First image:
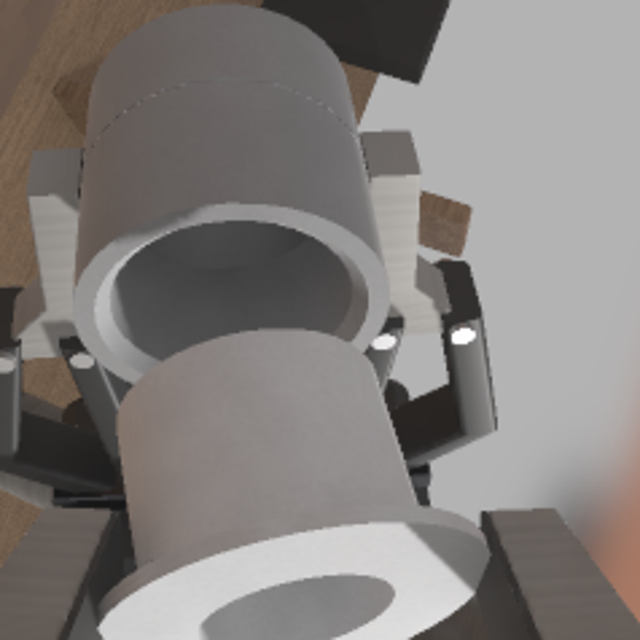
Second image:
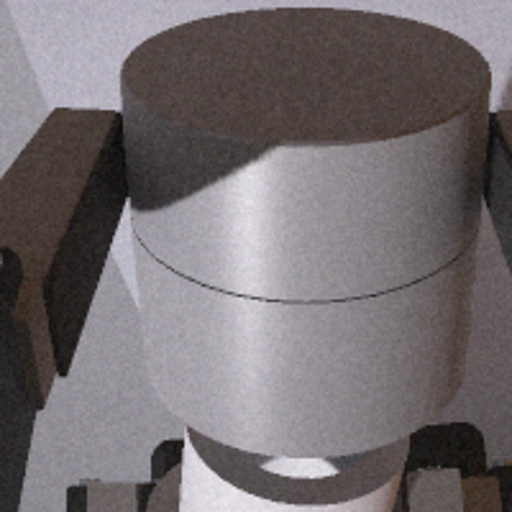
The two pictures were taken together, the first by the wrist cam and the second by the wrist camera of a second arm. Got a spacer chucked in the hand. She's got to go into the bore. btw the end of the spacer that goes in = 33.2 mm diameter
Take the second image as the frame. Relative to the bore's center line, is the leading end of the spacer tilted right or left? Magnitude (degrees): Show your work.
Leading end at (298, 425)
10 mm back along its center line: (291, 468)
If it were straight, that would be at (299, 469)
The difference has a component of 8.1 px left
At about 6.55 px/mm, that's 8.1 / 6.55 = 1.2 mm
Its tail end leans asin(1.2 / 10) = 7° that way, so its leading end points right
Answer: right, 7 degrees

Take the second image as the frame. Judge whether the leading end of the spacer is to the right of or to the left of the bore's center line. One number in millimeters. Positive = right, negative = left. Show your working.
Leading end at (298, 425), bore at (306, 348)
Gap along the axis ≈ 17.1 mm
Pushed straight in, it lands at (297, 339)
Its miss has a component of 8.3 px left
Scale that way ≈ 7.29 px/mm
Offset = 8.3 / 7.29 = 1.1 mm
Answer: -1.1

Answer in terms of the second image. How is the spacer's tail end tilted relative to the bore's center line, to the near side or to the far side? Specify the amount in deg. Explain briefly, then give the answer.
Leading end at (298, 425)
10 mm back along its center line: (291, 468)
If it were straight, that would be at (299, 469)
The difference has a component of 0.5 px to the far side
At about 4.4 px/mm, that's 0.5 / 4.4 = 0.1 mm
Its tail end leans asin(0.1 / 10) = 1° that way, so its leading end points to the near side
Answer: far side, 1 degree

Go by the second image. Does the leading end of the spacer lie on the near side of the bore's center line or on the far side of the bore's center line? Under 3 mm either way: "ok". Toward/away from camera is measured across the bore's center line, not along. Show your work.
Leading end at (298, 425), bore at (306, 348)
Gap along the axis ≈ 17.1 mm
Pushed straight in, it lands at (297, 339)
Its miss has a component of 9.4 px to the far side
Scale that way ≈ 4.34 px/mm
Offset = 9.4 / 4.34 = 2.2 mm
Answer: ok

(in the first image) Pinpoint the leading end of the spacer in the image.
(248, 411)

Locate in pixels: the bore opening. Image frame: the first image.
(232, 315)

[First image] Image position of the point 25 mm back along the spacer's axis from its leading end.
(291, 593)

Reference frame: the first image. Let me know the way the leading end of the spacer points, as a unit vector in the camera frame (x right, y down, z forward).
[-0.23, -0.73, 0.64]

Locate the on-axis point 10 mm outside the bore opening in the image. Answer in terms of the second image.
(306, 400)

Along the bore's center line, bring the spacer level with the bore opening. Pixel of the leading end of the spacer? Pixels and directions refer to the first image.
(240, 304)

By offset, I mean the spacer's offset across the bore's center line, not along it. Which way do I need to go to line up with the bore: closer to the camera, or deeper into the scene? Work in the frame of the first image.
Deeper into the scene.

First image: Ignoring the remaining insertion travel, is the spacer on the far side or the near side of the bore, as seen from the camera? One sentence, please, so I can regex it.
It is on the near side.
